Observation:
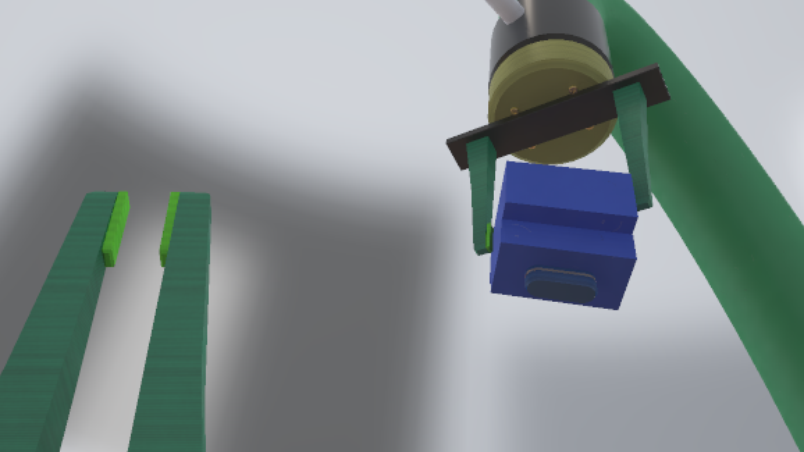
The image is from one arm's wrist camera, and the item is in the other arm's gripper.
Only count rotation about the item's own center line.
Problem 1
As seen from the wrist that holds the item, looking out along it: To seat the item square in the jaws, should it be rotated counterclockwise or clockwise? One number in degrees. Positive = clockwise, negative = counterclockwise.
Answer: 31
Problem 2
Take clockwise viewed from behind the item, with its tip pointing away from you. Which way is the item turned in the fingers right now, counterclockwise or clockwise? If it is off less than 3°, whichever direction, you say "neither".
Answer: counterclockwise
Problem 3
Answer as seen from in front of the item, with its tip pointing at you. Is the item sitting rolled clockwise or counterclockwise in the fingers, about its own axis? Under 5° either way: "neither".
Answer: clockwise
